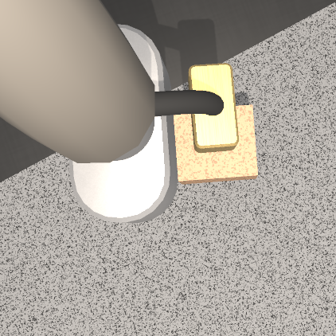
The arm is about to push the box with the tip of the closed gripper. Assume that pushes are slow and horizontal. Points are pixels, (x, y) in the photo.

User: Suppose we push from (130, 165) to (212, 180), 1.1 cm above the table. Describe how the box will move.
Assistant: It slides, and turns counterclockwise by about 30° (seen from above).
